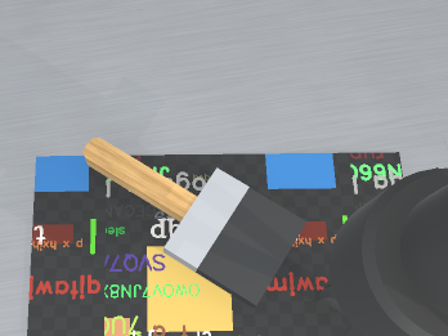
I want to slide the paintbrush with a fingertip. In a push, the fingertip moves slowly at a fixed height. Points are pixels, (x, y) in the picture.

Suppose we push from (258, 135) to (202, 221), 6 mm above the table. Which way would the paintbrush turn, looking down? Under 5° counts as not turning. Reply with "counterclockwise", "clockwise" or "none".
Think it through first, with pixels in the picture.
In the picture, it goes mostly down.
The center of mass is at (204, 218).
The push's line passes through the center of mass.
Pushing down, through the center of mass, slides it with almost no turn.
Answer: none
